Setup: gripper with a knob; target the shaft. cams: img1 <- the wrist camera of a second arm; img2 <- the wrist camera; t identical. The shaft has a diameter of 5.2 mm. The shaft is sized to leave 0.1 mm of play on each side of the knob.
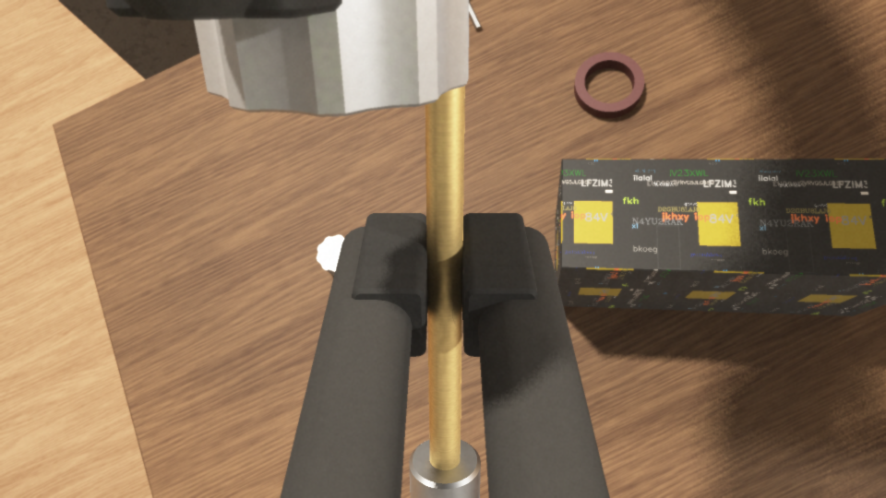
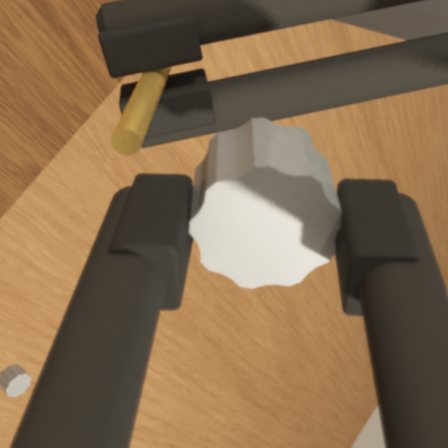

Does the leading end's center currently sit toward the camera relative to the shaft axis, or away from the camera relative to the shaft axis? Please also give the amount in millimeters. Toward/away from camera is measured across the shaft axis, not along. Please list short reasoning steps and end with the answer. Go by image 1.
Image 1: leading end at (341, 82), shaft at (444, 61)
Image 2: leading end at (262, 177), shaft at (126, 142)
Let g be the gap along the axis, d the offset away from image 1's camera, and s the offset to the right in image 1
s ≈ -11.1 mm
In image 1 it looks -1.9 mm out along the axis: 0.99 g + 0.13 d + 0.01 s = -1.9
In image 2 it looks 23.7 mm across the axis (right is positive): -0.77 d - 0.64 s = 23.7
Solving: g = 1.0 mm, d = -21.6 mm
Answer: toward, 21.6 mm
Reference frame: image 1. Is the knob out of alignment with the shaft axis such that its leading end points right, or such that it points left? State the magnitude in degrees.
right, 1 degree
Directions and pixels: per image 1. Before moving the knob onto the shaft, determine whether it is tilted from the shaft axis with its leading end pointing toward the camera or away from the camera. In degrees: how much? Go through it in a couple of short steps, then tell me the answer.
If it were straight, the knob would be seen about 81° from end-on
It's seen about 78° from end-on
Its rear end leans 81 - 78 = 3° toward the camera, so its leading end points away from the camera
Answer: away, 3 degrees
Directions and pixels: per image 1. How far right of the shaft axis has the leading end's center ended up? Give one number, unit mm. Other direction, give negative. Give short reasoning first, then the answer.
Leading end at (341, 82), shaft at (444, 61)
Gap along the axis ≈ 0.9 mm
Pushed straight on, it lands at (342, 92)
Its miss has a component of 101.2 px left
Scale that way ≈ 9.08 px/mm
Offset = 101.2 / 9.08 = 11.1 mm
Answer: -11.1
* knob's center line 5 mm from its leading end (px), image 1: (336, 26)
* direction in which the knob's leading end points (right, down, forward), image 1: [0.01, 0.89, 0.46]
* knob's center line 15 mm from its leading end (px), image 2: (266, 229)
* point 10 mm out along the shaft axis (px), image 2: (112, 172)
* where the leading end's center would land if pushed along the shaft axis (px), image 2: (262, 175)
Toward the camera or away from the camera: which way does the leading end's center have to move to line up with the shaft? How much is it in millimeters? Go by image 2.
toward, 0.3 mm
